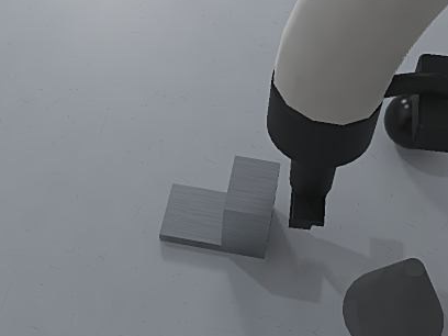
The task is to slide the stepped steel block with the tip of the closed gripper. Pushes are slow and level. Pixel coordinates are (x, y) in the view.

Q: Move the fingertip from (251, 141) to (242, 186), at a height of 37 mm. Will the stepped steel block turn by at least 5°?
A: No
